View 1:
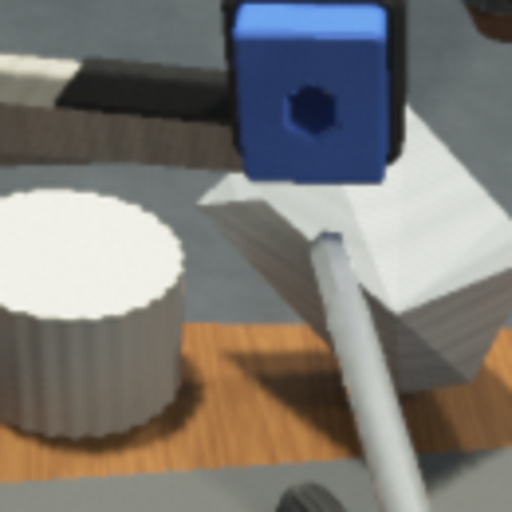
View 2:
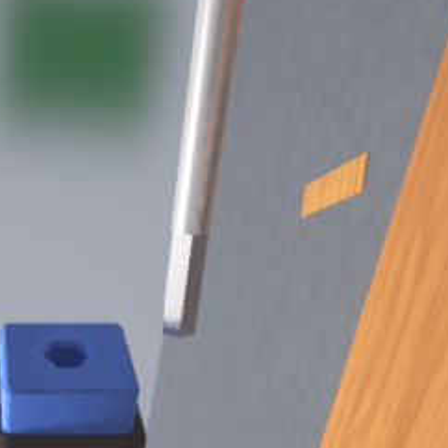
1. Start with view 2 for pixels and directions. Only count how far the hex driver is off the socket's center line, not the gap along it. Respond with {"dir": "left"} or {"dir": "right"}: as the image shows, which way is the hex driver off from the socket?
{"dir": "right"}
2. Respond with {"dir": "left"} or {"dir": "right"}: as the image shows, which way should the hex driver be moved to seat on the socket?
{"dir": "left"}
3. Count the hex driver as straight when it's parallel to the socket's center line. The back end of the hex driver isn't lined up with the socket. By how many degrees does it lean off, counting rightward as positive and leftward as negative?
-3°
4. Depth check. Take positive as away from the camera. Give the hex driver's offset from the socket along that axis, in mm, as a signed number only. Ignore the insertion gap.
+3.5
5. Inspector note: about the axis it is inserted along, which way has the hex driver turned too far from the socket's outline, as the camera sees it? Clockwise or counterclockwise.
counterclockwise
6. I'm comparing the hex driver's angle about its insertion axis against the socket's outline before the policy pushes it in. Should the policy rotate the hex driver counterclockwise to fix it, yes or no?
No.
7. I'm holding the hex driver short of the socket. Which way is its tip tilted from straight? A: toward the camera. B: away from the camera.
A
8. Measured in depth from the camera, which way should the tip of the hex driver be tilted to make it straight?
Away from the camera
